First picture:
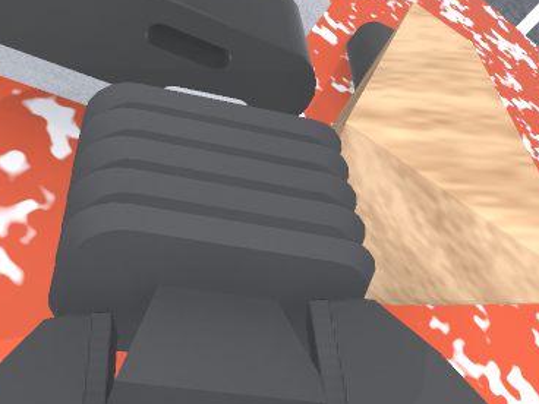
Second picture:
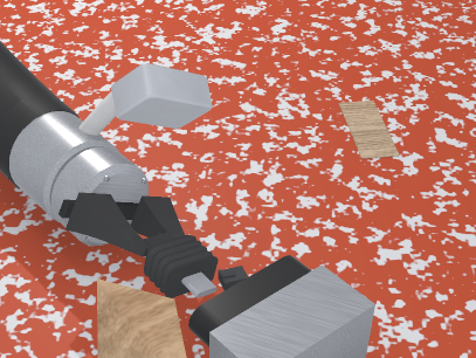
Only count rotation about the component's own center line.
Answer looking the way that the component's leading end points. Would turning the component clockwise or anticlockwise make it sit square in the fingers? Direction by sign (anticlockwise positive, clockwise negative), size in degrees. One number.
17
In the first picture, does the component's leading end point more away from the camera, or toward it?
away
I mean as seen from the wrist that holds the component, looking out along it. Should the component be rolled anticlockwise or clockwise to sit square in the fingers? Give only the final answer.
anticlockwise
